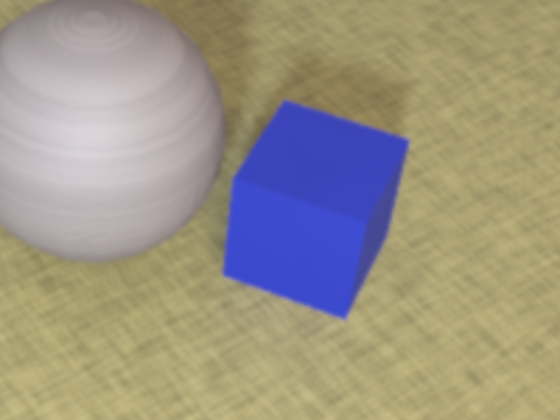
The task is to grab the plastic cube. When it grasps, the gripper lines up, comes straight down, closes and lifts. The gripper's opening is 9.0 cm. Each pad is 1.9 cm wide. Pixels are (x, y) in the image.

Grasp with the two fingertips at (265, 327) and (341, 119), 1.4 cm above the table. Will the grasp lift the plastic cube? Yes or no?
Yes
